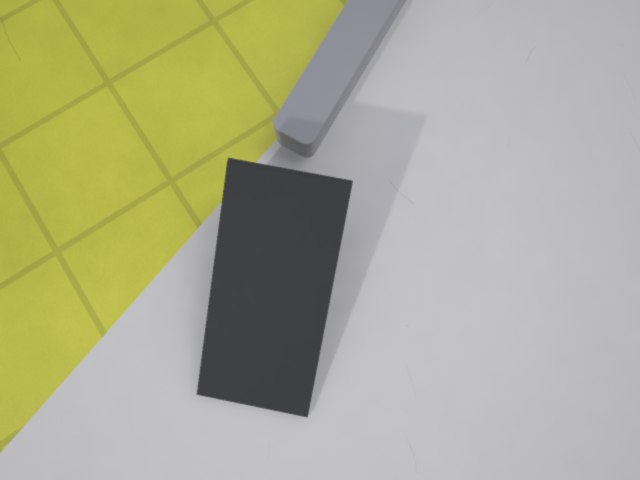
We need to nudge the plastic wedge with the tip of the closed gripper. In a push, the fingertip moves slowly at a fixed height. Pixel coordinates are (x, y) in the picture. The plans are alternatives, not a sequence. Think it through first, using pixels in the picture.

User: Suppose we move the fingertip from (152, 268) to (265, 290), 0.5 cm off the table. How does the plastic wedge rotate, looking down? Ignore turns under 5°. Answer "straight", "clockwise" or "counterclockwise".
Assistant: Center of mass: (278, 264)
Looking along the push, its line passes 1.0 cm right of the center of mass.
Pushing on the right turns it counterclockwise.
Answer: counterclockwise

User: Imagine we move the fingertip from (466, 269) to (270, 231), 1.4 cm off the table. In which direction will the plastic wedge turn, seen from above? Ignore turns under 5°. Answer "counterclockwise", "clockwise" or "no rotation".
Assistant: Center of mass: (278, 264)
Looking along the push, its line passes 1.2 cm right of the center of mass.
Pushing on the right turns it counterclockwise.
Answer: counterclockwise
